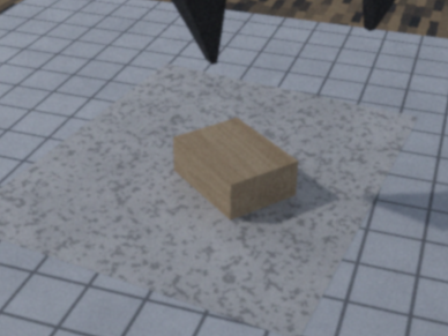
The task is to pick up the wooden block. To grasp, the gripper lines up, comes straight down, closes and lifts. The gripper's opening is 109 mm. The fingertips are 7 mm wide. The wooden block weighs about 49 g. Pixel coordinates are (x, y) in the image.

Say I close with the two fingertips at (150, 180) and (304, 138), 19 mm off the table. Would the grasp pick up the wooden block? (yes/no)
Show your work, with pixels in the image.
Way in: clear.
The fingers overlap it by 6 mm from their tips.
Width at the pads: 49 mm
Once gripped, the pads press on it about 5° from head-on.
Weight: about 49 g
Center of mass: (233, 165), 1 mm horizontally from the middle of where it's gripped
The pads can hold that.
Answer: yes
